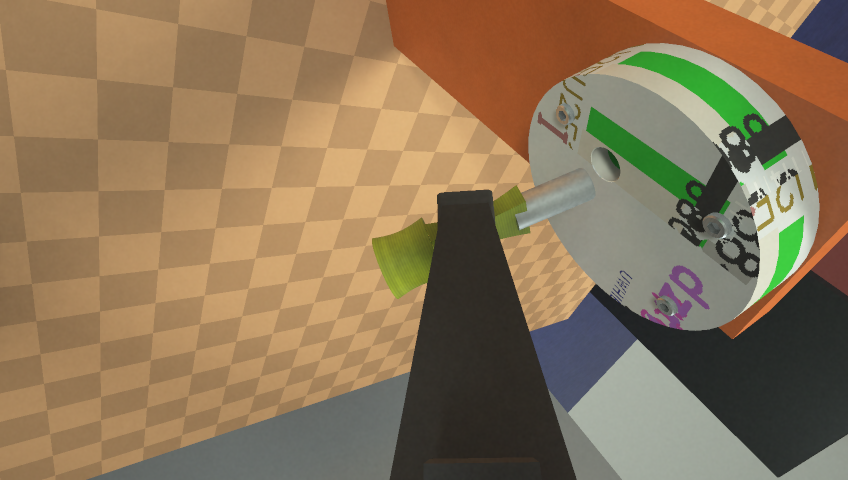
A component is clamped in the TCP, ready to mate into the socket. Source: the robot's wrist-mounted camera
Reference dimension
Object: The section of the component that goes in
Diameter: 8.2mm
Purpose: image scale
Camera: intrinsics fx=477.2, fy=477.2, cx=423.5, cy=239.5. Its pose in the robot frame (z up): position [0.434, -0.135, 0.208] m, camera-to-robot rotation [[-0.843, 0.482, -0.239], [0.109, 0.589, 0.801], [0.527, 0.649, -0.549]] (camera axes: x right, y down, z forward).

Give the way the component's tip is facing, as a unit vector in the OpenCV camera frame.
[0.92, -0.39, -0.05]

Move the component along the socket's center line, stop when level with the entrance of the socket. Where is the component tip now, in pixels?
(614, 167)

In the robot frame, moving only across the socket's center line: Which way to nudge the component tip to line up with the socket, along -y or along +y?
+y

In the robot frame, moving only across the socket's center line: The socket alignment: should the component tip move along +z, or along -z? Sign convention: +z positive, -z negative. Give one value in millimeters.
-3

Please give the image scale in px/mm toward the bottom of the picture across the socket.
4.0

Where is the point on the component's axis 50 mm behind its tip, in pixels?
(397, 263)

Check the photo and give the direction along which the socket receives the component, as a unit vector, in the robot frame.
[-1.00, 0.00, 0.00]

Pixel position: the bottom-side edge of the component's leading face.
(593, 197)

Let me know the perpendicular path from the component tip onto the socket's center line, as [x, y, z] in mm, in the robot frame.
[0.0, 1.3, -2.7]

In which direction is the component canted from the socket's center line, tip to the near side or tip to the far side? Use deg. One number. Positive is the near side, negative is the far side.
+16.4

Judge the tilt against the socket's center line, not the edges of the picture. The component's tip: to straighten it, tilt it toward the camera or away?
Away, by 16.4°.

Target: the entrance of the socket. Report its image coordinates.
(605, 164)

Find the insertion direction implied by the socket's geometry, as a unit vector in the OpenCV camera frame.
[0.84, -0.48, 0.24]

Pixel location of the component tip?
(587, 182)

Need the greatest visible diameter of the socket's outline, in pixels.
37 px

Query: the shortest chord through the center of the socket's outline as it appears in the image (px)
24 px

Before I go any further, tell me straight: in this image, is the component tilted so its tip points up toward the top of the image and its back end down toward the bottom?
No

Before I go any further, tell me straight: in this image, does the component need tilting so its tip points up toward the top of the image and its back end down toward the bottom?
Yes

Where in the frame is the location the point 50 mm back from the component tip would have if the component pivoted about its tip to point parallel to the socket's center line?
(411, 287)

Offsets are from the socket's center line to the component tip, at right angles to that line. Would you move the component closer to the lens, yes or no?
No

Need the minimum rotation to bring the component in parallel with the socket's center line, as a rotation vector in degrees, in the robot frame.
[0, -15, -10]
